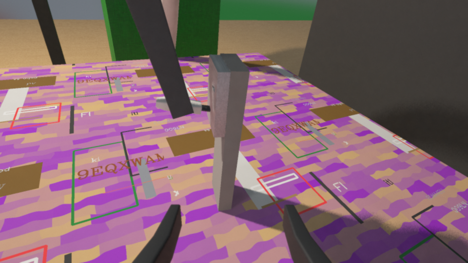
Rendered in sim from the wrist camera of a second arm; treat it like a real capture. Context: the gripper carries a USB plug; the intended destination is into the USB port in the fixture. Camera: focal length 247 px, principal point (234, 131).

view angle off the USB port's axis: 80°

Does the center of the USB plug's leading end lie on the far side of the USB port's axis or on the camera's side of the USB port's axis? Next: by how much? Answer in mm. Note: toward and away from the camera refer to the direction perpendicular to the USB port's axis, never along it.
Hard to tell from this view: somewhere between 1.0 mm to the far side and 18.0 mm to the far side. A closer look or another angle would help.
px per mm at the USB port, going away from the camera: 0.2
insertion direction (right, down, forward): [0.97, -0.06, 0.25]

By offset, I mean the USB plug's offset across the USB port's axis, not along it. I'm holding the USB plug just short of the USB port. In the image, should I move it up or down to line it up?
up

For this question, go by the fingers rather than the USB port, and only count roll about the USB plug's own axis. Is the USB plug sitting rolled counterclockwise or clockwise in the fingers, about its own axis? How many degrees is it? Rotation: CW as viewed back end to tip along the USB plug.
Hard to tell from this view: probably between 16° clockwise and 27° counterclockwise. A closer look or another angle would help.
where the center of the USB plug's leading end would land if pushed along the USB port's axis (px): (212, 108)
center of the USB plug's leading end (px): (209, 108)

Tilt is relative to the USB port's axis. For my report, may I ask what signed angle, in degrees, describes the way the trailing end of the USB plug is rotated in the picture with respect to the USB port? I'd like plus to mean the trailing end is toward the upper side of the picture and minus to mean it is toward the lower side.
+9°

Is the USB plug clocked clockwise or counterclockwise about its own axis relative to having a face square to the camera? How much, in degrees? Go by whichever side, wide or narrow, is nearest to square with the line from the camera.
Hard to tell from this view: somewhere between 56° clockwise and 14° clockwise. A closer look or another angle would help.
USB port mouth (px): (213, 88)
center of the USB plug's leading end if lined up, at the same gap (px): (210, 88)

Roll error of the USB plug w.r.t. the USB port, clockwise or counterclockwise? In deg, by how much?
Hard to tell from this view: somewhere between 28° clockwise and 15° counterclockwise. A closer look or another angle would help.
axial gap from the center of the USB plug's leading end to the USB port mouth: 2.0 mm
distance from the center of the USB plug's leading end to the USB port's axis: 16.8 mm
